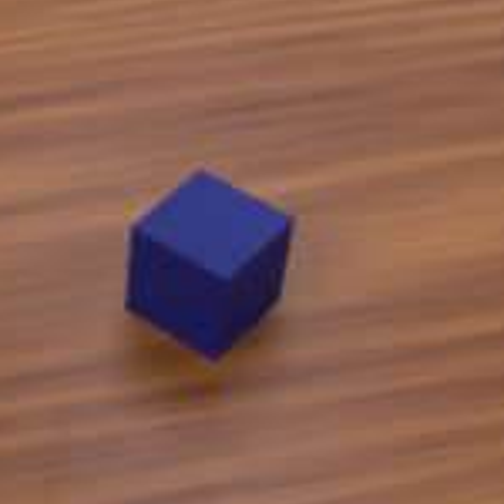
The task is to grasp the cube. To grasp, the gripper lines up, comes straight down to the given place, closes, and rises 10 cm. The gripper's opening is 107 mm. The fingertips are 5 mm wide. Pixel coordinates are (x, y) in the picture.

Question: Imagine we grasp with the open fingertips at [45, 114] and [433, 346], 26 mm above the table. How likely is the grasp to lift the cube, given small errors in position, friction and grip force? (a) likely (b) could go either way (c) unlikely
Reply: b
